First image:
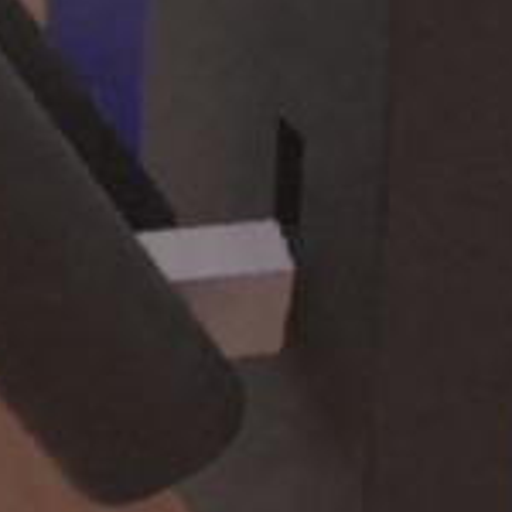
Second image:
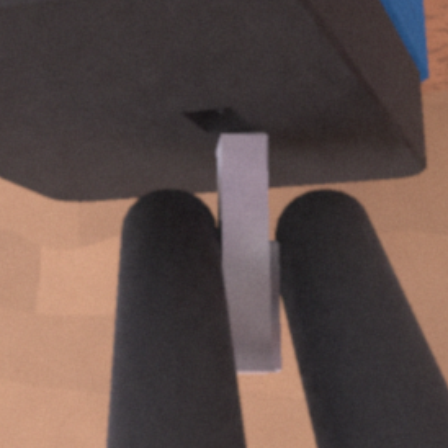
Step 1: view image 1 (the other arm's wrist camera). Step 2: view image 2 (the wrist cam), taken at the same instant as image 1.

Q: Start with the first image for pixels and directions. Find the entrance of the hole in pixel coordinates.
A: [288, 183]
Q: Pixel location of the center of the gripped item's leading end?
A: [280, 285]
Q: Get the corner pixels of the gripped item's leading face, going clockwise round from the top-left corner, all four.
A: [277, 219], [298, 268], [283, 351], [263, 302]
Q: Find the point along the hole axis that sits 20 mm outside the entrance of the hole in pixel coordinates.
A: [38, 200]
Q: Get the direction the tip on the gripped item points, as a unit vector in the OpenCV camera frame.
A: [0.99, -0.08, 0.14]
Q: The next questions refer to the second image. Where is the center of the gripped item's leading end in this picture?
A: [241, 140]
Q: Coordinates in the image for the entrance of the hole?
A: [217, 120]
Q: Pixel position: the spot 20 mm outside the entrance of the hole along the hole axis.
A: [220, 293]
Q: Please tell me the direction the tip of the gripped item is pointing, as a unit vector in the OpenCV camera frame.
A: [0.01, -0.96, 0.28]
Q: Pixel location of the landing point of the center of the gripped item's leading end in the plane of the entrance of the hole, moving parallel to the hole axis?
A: [241, 137]
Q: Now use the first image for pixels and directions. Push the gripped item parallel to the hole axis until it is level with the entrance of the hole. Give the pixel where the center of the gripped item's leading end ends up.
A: [284, 285]
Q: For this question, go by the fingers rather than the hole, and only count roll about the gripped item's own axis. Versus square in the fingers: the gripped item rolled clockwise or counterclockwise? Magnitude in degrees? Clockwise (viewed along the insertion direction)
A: 0°
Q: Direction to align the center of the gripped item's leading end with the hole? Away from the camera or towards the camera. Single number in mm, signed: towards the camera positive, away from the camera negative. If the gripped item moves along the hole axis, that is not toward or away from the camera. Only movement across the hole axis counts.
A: 3.0
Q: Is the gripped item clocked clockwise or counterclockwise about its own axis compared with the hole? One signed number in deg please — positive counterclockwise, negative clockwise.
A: -22
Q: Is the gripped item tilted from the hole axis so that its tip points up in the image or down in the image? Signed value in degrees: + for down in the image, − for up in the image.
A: -1
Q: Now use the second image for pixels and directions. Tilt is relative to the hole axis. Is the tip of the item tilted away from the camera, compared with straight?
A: No
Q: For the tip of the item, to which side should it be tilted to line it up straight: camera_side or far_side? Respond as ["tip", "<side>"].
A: ["tip", "far_side"]
